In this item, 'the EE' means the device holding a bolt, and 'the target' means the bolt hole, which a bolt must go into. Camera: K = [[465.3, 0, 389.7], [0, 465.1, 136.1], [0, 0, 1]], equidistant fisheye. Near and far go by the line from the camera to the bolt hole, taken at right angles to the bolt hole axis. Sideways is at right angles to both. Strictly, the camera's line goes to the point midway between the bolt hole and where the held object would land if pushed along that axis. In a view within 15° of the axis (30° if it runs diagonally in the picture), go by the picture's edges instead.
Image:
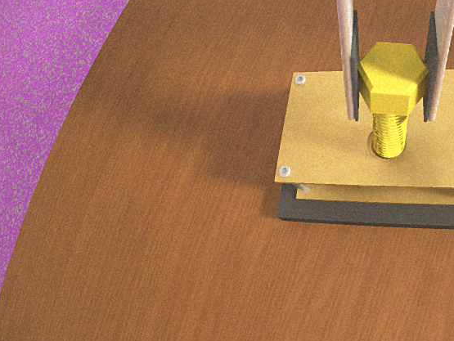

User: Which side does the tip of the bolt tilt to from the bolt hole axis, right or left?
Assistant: Left
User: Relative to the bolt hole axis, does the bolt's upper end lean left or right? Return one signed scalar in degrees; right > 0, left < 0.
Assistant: 13
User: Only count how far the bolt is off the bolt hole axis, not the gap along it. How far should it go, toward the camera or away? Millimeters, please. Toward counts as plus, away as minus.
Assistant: -3.2 mm
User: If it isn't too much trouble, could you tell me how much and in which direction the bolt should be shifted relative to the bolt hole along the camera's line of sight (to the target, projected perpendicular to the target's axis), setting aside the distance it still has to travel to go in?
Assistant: 3.2 mm away from the camera
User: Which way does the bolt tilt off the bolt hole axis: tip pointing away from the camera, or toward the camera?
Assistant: Toward
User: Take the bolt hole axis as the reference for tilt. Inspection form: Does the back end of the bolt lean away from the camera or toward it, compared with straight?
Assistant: The back end leans 2° away from the camera.
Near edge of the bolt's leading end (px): (394, 156)
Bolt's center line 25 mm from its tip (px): (390, 117)
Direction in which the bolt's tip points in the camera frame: [-0.03, 0.49, 0.87]
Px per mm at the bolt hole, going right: 2.0
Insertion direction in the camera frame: [0.16, 0.38, 0.91]
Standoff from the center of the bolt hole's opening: 4.3 mm
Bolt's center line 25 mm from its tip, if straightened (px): (379, 123)
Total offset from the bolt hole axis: 3.3 mm
